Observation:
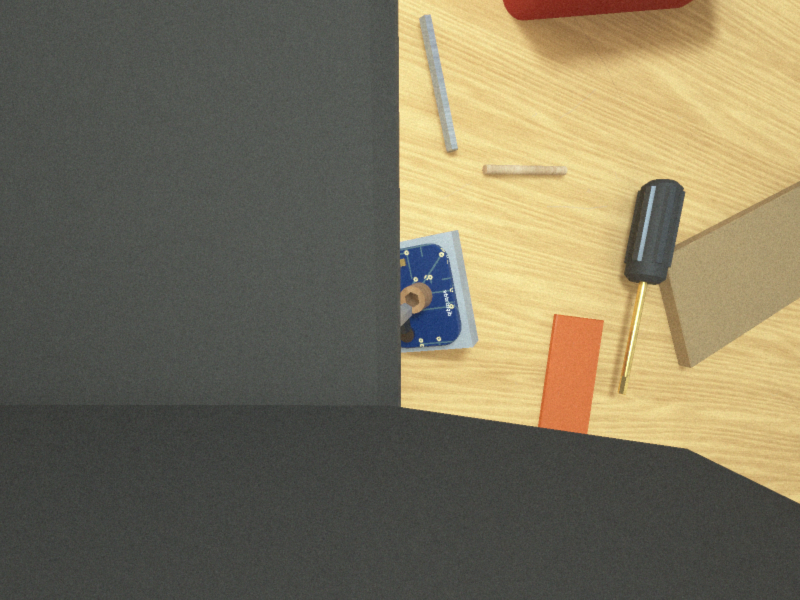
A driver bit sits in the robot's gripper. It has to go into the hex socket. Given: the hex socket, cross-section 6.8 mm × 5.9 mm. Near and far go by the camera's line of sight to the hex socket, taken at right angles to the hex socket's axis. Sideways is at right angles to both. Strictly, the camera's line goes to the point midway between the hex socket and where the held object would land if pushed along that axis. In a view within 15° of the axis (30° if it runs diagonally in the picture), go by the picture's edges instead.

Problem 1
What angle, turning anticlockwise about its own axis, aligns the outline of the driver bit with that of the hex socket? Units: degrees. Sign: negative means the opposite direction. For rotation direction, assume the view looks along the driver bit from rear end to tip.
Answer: 12
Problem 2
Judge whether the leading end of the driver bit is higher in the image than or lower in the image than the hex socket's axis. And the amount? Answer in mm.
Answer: 2.3 mm lower
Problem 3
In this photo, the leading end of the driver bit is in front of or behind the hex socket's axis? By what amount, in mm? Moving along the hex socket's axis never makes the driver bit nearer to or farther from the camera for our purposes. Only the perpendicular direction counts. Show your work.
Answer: Tip at (405,310), hex socket at (412,299)
Gap along the axis ≈ 15.2 mm
Pushed straight in, it lands at (420,301)
Its miss has a component of 6.0 px toward the viewer
Scale that way ≈ 2.19 px/mm
Offset = 6.0 / 2.19 = 2.7 mm
Answer: 2.7 mm in front
